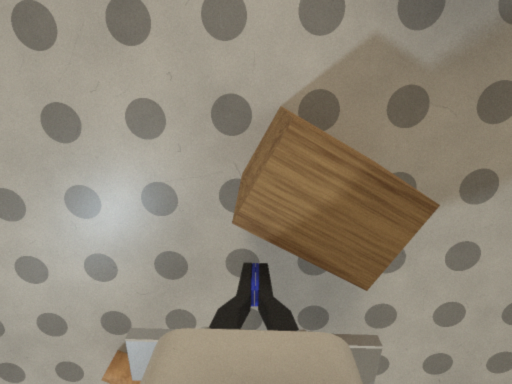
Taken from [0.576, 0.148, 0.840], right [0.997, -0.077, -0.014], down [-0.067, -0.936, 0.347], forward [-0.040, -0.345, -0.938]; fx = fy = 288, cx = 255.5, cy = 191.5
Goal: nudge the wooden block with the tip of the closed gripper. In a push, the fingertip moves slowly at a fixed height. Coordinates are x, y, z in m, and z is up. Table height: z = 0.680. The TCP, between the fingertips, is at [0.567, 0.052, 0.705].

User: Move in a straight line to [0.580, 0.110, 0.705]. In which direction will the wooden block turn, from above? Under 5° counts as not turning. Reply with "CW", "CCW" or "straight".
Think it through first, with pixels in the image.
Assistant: The push goes from [255, 270] to [274, 167].
In the image, it goes mostly up.
The center of mass is at [317, 185]. Projected to the push's height, it's at [315, 181].
The push's line passes left of the center of mass.
Pushing up, left of the center of mass, turns it clockwise.
Answer: CW

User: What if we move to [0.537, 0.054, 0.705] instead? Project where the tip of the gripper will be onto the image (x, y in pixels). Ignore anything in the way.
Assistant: [201, 271]
